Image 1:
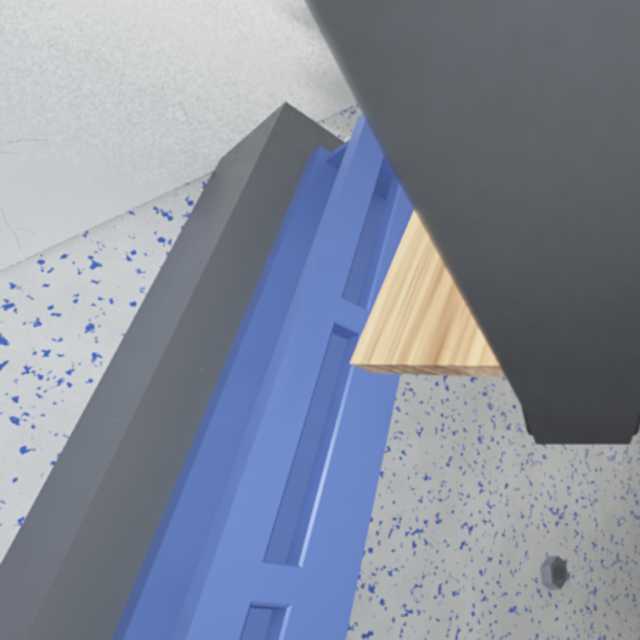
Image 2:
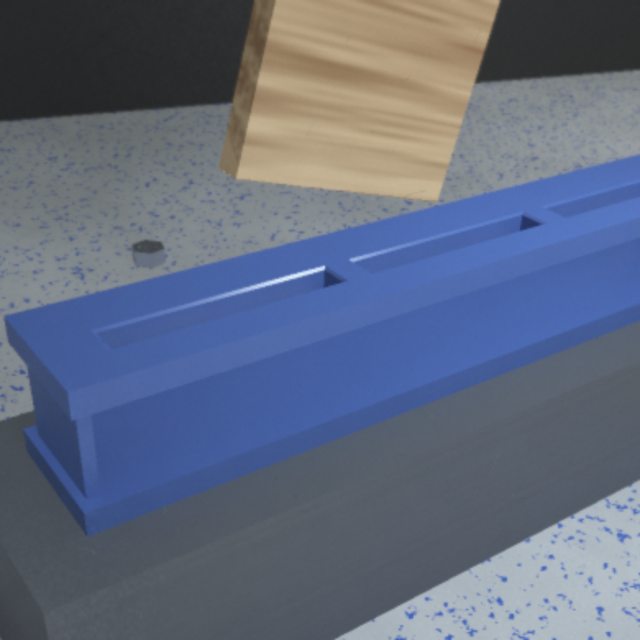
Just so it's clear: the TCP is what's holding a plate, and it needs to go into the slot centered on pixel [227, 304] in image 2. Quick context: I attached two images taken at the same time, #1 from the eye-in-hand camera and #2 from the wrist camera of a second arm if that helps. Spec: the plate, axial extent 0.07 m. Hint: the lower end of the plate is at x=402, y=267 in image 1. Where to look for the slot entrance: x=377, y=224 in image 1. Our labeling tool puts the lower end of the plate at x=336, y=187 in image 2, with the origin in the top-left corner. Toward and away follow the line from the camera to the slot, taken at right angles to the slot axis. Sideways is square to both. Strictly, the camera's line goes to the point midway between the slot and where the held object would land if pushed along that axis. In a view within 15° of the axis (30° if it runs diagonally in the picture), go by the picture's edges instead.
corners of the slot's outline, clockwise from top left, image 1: x=386, y=153, x=404, y=166, x=367, y=308, x=343, y=296
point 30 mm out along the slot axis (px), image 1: x=444, y=184
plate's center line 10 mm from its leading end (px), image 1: x=425, y=263
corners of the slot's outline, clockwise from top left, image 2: x=95, y=330, x=324, y=267, x=344, y=280, x=111, y=347
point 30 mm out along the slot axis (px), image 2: x=224, y=164
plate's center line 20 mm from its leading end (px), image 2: x=362, y=89
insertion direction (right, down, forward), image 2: [-0.03, 0.83, 0.56]
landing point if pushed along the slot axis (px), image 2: x=331, y=278
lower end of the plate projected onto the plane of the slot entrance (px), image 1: x=352, y=293
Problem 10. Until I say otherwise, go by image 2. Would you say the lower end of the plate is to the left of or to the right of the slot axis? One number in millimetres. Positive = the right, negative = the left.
22
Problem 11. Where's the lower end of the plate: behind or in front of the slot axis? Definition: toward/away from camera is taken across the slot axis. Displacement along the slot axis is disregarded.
behind
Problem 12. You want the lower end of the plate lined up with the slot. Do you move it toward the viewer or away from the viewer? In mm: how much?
13 mm toward
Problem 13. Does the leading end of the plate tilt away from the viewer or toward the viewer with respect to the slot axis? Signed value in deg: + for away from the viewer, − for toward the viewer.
-10
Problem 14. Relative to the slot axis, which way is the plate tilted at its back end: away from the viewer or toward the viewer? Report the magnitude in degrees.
10 degrees away
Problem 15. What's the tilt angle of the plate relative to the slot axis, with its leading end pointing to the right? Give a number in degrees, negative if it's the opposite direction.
-13
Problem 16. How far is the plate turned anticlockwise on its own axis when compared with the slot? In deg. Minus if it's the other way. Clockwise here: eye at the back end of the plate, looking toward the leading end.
0
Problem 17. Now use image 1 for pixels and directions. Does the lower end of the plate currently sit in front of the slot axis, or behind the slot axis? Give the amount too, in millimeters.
22 mm in front
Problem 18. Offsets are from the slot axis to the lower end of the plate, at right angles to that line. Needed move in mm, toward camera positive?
-22 mm
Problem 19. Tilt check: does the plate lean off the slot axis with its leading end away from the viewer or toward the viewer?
away
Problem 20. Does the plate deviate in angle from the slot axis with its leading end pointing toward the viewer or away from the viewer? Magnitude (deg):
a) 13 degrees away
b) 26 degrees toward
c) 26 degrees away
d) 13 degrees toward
a
